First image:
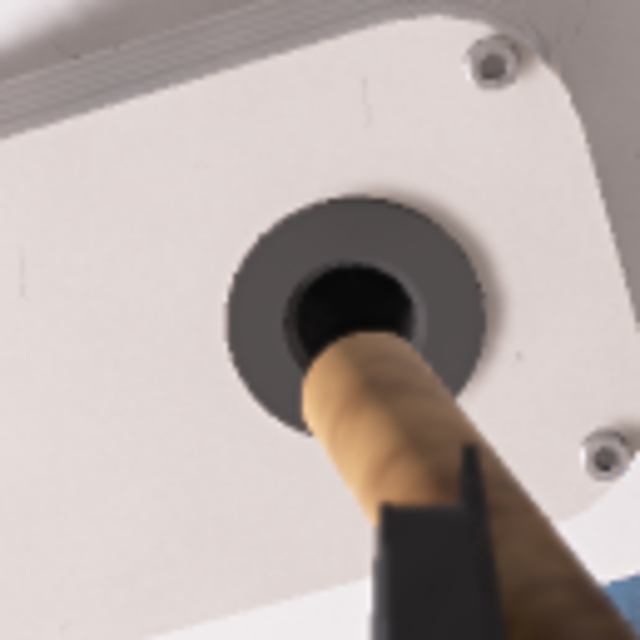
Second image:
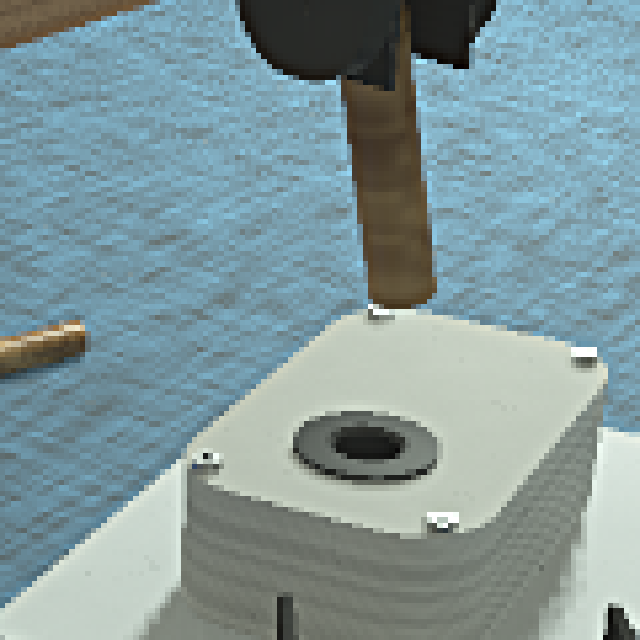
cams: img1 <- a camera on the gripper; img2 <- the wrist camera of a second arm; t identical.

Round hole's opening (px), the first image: (355, 324)
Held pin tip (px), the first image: (365, 392)
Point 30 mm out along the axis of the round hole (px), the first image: (361, 477)
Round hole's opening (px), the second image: (367, 442)
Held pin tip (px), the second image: (402, 291)
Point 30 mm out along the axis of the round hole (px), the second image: (383, 245)
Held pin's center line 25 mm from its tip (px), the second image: (382, 127)
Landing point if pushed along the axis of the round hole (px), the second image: (388, 453)
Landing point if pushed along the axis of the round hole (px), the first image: (360, 276)
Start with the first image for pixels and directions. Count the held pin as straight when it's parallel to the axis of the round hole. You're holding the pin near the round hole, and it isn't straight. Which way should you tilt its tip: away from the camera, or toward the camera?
away
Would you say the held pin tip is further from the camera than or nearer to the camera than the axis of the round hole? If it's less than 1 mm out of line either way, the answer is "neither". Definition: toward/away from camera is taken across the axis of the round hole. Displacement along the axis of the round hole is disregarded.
Nearer
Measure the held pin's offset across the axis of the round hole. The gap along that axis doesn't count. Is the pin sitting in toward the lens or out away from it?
in
